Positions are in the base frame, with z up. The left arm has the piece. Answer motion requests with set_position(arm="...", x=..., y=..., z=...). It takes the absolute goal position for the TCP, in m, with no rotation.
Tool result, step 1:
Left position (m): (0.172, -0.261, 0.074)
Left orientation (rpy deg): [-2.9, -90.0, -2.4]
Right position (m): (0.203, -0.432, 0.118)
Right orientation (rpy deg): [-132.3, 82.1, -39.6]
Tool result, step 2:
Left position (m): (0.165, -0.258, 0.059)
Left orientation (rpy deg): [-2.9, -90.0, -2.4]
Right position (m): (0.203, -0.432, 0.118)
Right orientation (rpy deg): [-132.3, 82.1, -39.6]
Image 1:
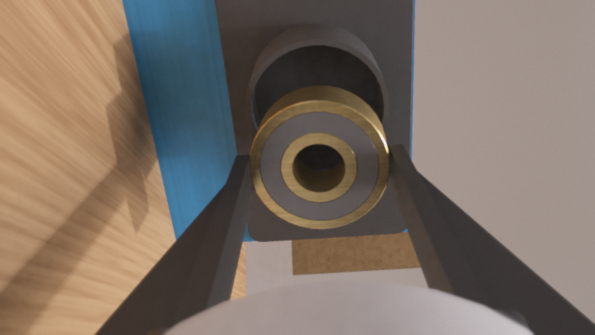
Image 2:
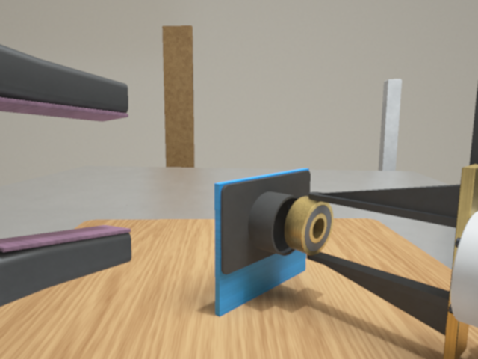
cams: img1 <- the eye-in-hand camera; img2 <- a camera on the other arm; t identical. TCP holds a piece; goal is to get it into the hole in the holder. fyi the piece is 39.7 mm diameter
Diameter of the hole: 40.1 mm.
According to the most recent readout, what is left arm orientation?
[-2.9, -90.0, -2.4]
